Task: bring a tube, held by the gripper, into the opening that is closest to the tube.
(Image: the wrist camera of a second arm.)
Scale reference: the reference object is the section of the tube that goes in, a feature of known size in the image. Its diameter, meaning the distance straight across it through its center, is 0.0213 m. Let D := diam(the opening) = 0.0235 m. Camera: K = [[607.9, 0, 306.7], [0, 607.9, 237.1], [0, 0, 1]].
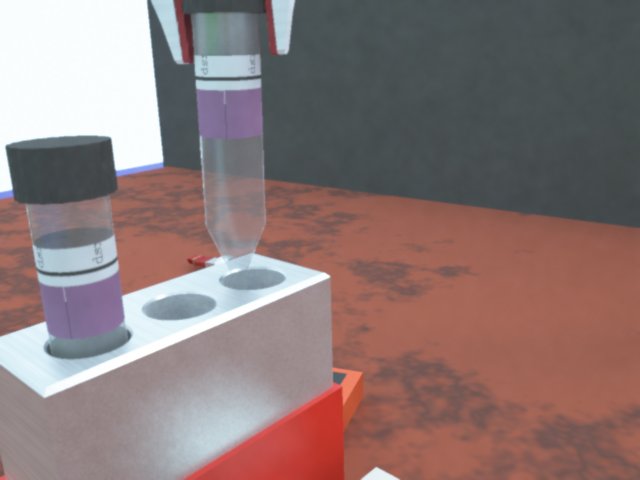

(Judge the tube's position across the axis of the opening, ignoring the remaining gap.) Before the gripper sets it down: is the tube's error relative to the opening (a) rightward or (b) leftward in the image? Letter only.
b
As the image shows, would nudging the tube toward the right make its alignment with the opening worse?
No
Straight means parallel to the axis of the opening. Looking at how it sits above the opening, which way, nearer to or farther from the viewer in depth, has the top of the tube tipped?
Toward the viewer
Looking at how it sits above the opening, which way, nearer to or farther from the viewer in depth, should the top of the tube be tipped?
Away from the viewer
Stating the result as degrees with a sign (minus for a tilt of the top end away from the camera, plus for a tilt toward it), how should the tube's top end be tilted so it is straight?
-3°
